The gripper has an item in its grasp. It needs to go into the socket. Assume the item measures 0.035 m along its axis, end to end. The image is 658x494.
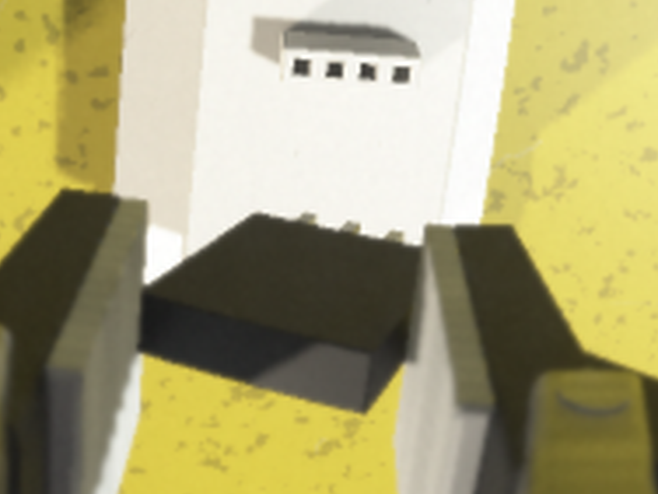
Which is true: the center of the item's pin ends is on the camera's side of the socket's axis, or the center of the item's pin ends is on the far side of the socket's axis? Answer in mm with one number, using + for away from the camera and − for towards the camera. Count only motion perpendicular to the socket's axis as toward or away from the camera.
0.6
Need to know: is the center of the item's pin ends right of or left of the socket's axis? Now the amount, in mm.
Left, 1.2 mm
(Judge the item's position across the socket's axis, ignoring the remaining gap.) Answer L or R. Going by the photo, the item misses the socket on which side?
L
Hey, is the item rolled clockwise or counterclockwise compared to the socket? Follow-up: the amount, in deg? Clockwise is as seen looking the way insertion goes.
Counterclockwise, 1 degree
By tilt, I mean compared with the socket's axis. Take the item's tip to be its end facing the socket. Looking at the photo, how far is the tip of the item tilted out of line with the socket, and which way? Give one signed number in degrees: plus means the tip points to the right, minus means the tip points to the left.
20°
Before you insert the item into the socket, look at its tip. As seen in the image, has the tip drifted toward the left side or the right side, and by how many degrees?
The right side, 20 degrees
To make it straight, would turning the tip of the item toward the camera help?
Yes
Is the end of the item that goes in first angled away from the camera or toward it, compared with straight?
away
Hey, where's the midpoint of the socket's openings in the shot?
[351, 71]
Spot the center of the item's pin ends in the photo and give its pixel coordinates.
[375, 232]
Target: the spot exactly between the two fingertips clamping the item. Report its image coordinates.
[276, 326]
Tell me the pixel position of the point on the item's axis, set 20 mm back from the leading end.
[312, 293]
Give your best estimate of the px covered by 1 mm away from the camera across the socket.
6.1
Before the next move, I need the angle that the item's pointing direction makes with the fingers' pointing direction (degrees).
20 degrees
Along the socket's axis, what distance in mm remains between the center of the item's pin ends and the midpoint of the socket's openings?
51.7 mm
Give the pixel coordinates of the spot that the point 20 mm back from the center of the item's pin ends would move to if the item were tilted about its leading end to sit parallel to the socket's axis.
[393, 327]
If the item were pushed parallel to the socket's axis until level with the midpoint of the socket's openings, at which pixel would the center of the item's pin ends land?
[344, 76]
